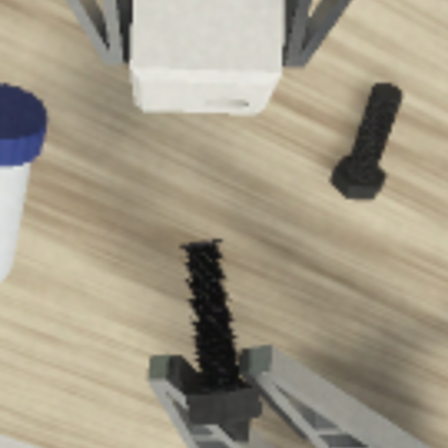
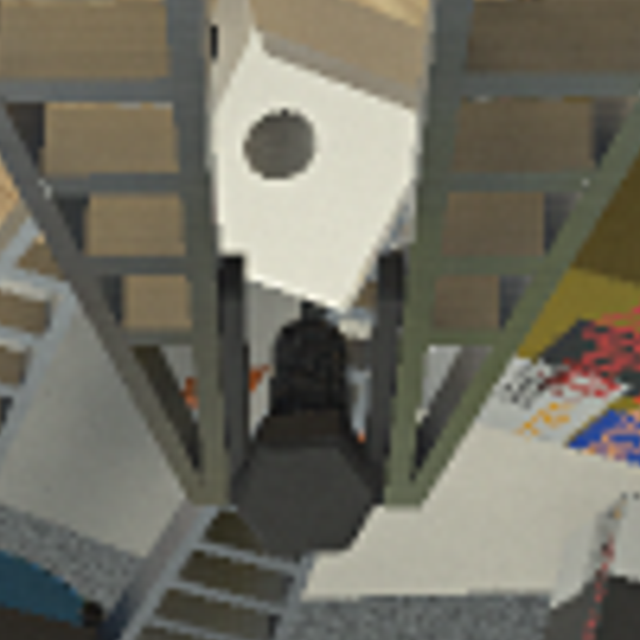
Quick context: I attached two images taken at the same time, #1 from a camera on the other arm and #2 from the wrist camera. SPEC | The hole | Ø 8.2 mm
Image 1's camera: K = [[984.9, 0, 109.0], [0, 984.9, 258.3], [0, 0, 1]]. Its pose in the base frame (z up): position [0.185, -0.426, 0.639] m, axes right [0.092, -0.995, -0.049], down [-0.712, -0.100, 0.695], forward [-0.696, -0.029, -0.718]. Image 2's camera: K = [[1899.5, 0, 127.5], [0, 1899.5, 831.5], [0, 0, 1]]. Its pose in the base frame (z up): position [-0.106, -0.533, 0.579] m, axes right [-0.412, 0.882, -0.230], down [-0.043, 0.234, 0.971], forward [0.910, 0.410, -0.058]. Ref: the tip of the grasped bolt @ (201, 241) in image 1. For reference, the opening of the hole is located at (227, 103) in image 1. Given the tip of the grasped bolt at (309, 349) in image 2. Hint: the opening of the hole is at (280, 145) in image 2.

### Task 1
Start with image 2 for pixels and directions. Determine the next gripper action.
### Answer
Swing the grasped bolt's back end 6° right and 9° away from the camera, pivoting on its tip. Shift the grasped bolt 2 mm right and 9 mm toward the camera. Then slide it straight in.
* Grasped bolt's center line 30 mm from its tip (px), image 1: (224, 413)
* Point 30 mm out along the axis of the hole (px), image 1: (220, 267)
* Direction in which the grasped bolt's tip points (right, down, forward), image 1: [-0.13, -0.99, 0.02]
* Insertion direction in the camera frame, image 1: [0.05, -1.00, 0.06]
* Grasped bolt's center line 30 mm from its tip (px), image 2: (305, 496)
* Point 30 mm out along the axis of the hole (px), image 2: (316, 291)
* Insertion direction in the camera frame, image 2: [-0.06, -0.73, 0.68]
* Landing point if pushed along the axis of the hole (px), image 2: (280, 221)
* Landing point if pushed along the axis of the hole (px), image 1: (207, 92)
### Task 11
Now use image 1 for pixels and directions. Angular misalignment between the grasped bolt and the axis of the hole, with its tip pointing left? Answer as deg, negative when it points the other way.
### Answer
10
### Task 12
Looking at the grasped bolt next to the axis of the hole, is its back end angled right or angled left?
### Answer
Right
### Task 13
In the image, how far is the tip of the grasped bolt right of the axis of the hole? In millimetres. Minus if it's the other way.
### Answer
-4
